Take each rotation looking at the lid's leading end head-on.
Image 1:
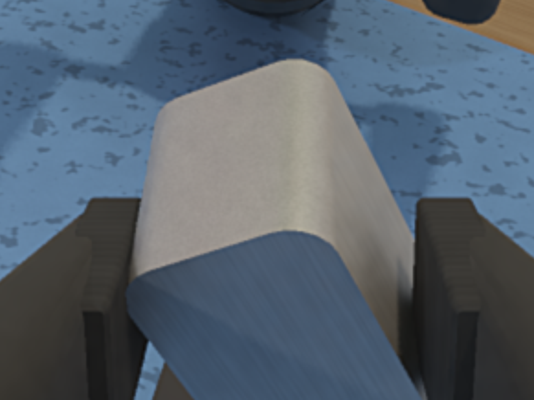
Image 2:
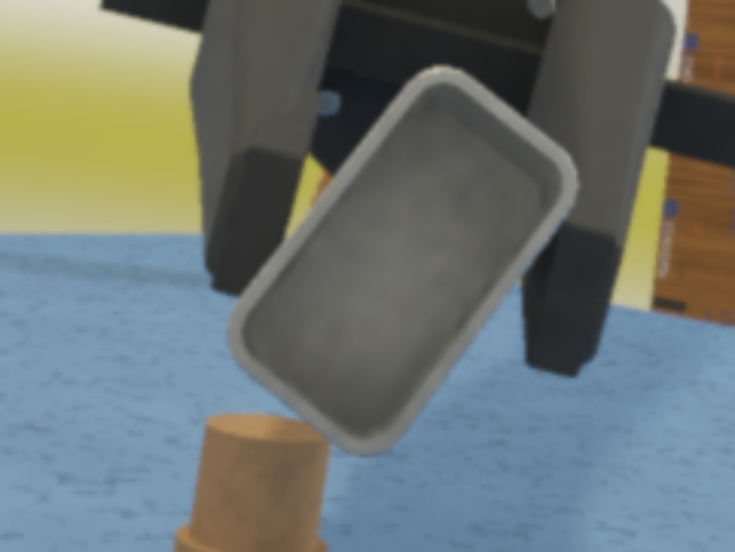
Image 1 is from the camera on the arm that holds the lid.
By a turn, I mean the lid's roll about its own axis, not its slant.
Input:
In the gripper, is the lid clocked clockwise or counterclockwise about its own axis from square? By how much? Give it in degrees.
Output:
Clockwise, 24.1°
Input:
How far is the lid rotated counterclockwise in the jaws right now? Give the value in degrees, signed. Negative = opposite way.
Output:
-24.1
